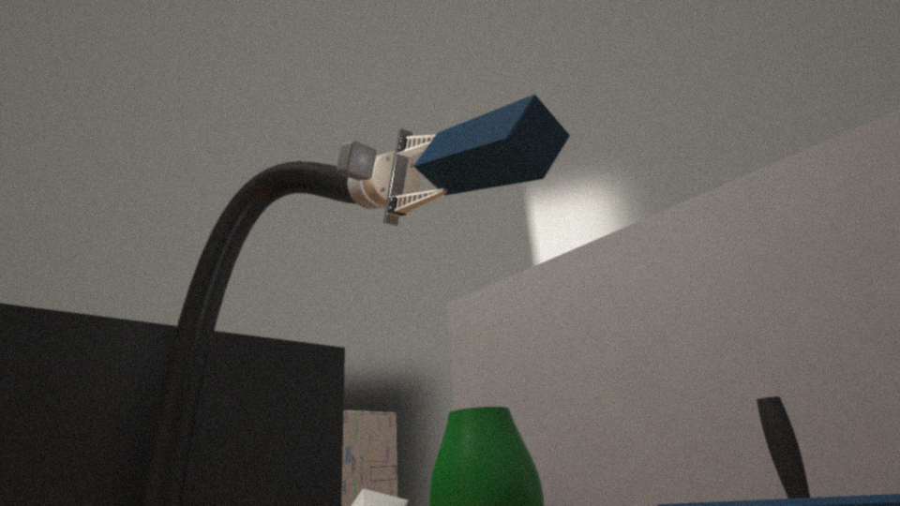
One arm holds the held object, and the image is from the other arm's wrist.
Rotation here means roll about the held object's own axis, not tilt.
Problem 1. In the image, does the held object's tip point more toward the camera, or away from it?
Toward

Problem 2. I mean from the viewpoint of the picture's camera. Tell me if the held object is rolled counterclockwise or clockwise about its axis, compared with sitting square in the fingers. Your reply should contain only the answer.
Clockwise

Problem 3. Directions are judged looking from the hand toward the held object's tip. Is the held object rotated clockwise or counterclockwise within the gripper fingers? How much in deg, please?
Counterclockwise, 27°

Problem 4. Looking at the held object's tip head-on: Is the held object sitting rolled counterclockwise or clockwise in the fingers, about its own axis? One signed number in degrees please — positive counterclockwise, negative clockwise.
-27

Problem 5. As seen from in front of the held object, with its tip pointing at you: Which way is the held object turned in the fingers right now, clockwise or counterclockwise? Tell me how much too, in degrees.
Clockwise, 27°
